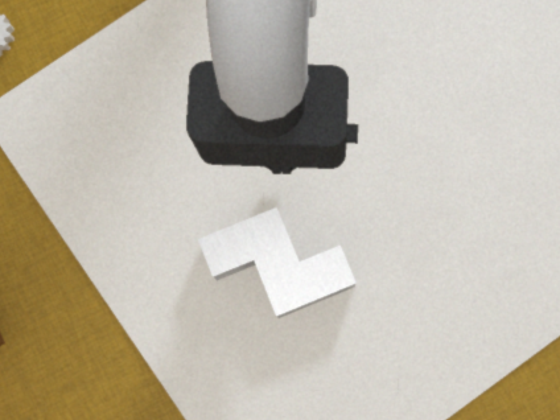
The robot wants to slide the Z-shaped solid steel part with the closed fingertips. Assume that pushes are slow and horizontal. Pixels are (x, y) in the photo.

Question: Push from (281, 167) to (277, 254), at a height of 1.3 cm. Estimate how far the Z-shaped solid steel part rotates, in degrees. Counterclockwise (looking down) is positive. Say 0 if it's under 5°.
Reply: 0
